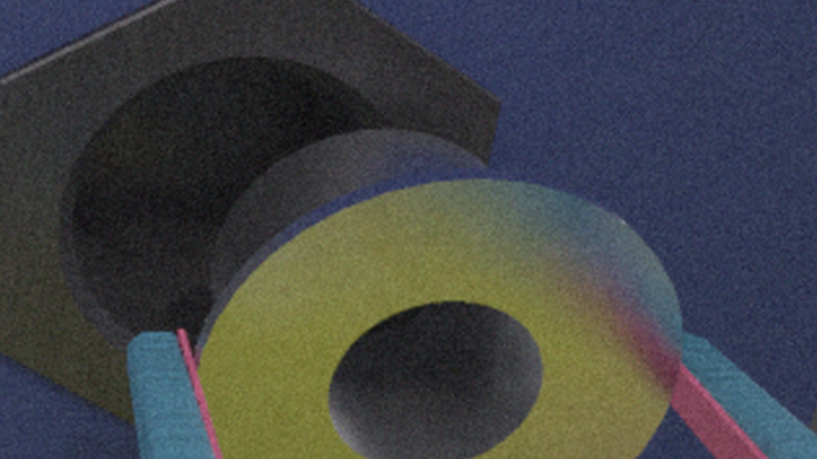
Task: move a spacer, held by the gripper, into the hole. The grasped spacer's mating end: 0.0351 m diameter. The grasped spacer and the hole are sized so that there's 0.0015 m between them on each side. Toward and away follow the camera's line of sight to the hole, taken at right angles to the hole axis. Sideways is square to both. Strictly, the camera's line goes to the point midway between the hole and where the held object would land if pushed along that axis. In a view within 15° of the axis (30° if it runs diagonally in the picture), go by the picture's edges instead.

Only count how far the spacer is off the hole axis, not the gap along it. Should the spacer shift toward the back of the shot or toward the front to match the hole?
Toward the front

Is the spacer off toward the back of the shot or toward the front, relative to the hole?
Toward the back

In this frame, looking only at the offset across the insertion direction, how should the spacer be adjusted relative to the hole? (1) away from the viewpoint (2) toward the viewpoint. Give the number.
2

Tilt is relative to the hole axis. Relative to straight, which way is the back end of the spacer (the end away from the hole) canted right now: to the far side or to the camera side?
Far side

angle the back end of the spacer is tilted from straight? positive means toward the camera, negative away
-3°

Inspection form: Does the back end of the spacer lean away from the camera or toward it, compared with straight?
The back end leans 3° away from the camera.

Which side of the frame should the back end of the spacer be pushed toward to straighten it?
Right

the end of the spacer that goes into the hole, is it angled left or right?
right

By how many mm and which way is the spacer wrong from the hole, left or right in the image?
9.5 mm right

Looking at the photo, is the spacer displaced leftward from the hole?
No
